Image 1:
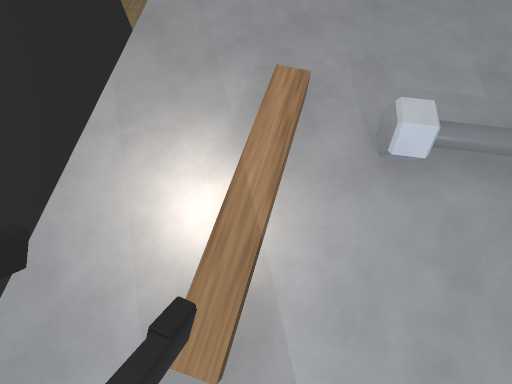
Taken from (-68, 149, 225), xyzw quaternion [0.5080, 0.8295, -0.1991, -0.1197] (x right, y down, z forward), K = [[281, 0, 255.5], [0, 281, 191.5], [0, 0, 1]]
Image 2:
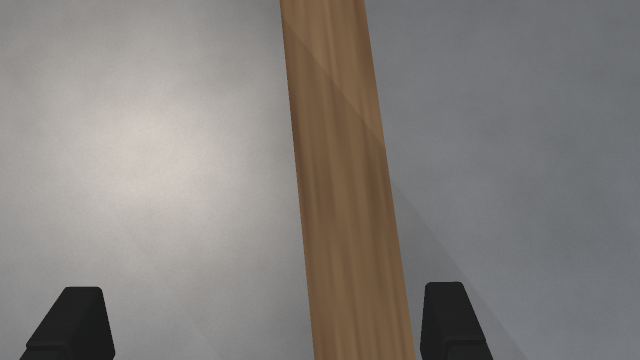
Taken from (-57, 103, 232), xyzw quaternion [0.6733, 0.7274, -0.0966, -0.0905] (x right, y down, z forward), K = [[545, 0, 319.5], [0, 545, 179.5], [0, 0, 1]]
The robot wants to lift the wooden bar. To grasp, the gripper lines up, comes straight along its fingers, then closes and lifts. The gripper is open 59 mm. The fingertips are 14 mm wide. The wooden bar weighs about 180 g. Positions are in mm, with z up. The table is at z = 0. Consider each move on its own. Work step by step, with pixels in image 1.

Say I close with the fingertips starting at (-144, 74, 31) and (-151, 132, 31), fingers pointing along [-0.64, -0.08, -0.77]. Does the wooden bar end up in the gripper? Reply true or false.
Open fingertips: (214, 188) and (287, 211)
Their height above the table: 31 mm
Way in: clear.
The fingers overlap it by 6 mm from their tips.
Width at the pads: 35 mm
Once gripped, the pads press on it about 5° from head-on.
Weight: about 180 g
Center of mass: (254, 190)
The pads can hold that.
Answer: true

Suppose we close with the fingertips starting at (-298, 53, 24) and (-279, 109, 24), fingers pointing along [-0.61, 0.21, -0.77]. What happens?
Open fingertips: (275, 66) and (318, 96)
Their height above the table: 24 mm
Way in: clear.
The fingers overlap it by 16 mm from their tips.
Width at the pads: 46 mm
Once gripped, the pads press on it about 10° from head-on.
Weight: about 180 g
Center of mass: (254, 190)
That's more twist than the pads can resist.
Answer: It swings in the fingers, since they grip too far from its center of mass.

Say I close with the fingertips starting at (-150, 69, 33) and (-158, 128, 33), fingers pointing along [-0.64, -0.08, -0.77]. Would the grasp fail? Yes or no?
Open fingertips: (213, 178) and (285, 201)
Their height above the table: 33 mm
Way in: clear.
The fingers overlap it by 4 mm from their tips.
Width at the pads: 35 mm
Once gripped, the pads press on it head-on.
Weight: about 180 g
Center of mass: (254, 190)
The pads can hold that.
Answer: No
